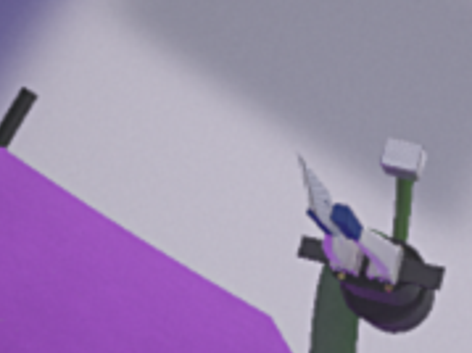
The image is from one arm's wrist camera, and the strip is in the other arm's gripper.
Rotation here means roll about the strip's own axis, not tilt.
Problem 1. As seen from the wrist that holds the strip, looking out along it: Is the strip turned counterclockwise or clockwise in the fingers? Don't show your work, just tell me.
clockwise
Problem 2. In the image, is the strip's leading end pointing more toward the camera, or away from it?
toward
